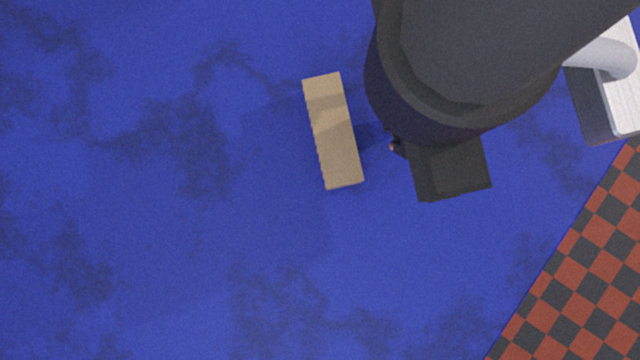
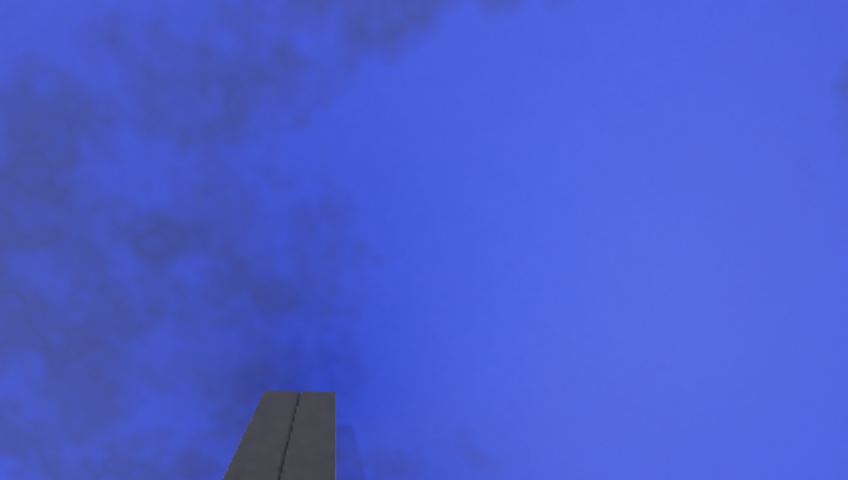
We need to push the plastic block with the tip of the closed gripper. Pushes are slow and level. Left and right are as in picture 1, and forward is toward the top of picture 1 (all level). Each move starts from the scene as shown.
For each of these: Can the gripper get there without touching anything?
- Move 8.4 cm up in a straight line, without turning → Yes.
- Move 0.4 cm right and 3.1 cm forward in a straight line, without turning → Yes.
